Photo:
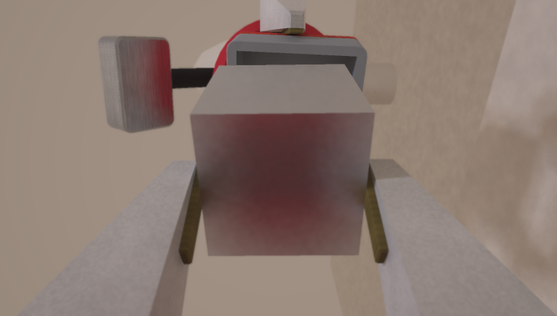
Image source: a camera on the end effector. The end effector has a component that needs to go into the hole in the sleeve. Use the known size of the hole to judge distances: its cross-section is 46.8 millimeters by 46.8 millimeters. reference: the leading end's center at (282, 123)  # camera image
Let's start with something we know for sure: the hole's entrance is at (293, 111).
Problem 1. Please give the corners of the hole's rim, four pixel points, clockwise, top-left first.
(236, 50), (357, 56), (343, 164), (238, 158)
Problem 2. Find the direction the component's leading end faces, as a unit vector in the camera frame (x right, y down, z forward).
[0.00, -0.46, 0.89]
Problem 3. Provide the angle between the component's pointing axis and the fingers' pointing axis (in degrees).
18°
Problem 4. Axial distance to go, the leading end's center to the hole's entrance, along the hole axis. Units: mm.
22.0 mm
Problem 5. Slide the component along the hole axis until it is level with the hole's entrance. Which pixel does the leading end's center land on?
(284, 103)
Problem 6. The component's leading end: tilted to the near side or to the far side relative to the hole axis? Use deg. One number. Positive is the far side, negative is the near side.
-1
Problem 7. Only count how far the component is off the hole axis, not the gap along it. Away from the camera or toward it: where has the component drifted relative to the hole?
Toward it
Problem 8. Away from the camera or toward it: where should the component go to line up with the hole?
Away from it
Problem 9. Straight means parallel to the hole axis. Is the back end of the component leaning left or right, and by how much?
Right, 3°
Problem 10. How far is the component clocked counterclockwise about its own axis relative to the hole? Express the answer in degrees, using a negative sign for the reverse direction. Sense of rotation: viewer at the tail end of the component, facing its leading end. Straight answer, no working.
+3
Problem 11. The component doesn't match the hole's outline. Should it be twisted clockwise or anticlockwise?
clockwise
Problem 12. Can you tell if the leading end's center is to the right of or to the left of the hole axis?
Left
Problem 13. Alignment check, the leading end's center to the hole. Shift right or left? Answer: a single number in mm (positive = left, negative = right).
-3.7
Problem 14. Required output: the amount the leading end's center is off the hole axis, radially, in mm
4.6 mm
